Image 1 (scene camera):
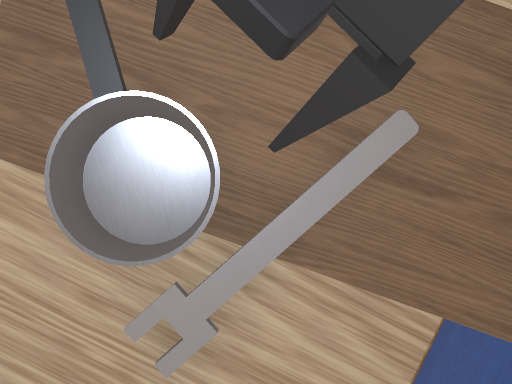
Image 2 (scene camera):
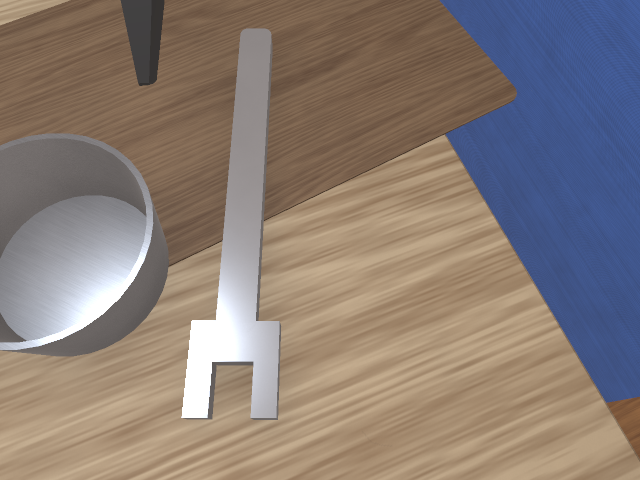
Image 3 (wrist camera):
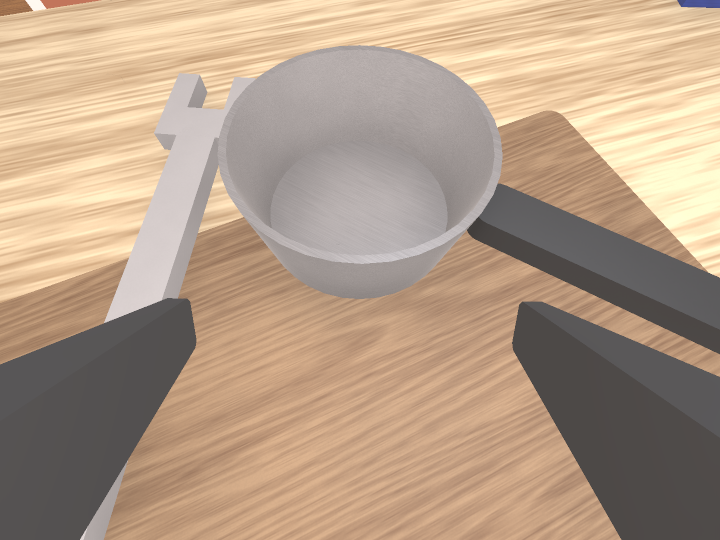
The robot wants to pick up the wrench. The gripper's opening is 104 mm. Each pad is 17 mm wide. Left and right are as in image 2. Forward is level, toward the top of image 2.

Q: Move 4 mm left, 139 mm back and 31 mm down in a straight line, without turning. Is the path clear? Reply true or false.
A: false
